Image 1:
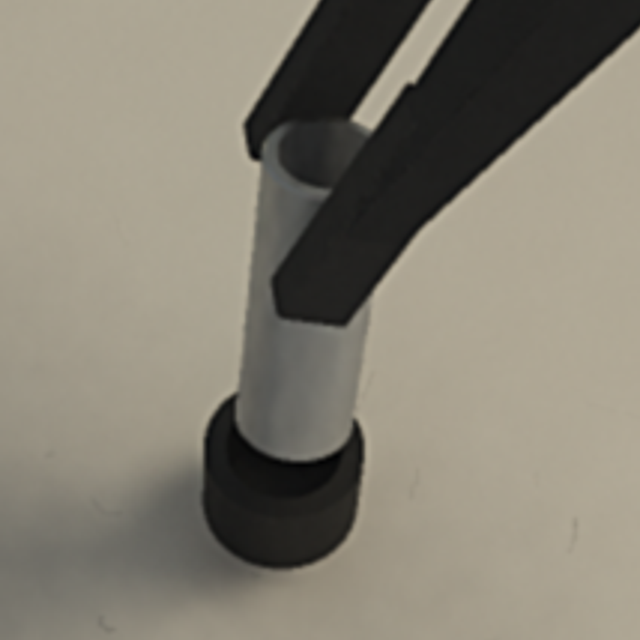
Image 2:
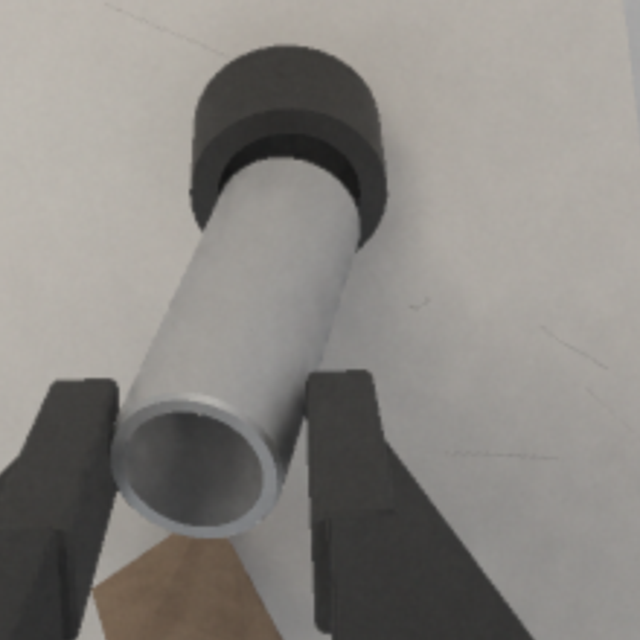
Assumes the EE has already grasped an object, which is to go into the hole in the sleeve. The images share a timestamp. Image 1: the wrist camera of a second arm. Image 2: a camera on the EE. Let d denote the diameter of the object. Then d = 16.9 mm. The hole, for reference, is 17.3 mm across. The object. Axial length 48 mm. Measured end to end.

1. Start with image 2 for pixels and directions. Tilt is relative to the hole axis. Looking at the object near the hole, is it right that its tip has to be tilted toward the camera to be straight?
Yes

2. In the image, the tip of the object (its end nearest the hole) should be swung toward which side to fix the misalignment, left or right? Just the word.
left

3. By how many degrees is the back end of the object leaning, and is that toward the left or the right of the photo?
12°, toward the left.

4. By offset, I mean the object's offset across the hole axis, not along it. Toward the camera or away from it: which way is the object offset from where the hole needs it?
Toward

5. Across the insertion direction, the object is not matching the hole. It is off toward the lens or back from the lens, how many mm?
Toward the lens, 1.2 mm.
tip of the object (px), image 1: (294, 417)
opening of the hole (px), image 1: (284, 447)
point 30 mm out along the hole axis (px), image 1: (293, 331)
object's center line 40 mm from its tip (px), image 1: (322, 201)
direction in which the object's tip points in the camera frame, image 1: [-0.09, 0.62, 0.78]
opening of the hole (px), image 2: (289, 194)
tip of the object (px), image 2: (288, 222)
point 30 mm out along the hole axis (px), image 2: (293, 347)
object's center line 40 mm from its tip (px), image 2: (211, 422)
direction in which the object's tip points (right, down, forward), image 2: [0.16, -0.51, 0.84]
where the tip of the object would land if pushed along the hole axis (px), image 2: (287, 186)
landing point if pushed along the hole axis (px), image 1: (292, 445)
